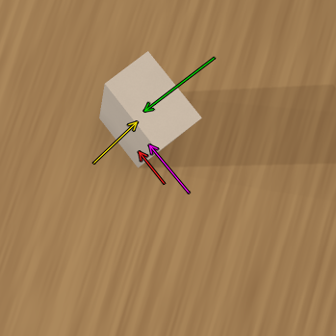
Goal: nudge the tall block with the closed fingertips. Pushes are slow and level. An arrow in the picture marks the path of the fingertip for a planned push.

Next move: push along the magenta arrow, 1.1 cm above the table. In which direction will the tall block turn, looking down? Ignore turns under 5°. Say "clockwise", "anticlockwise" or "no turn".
no turn
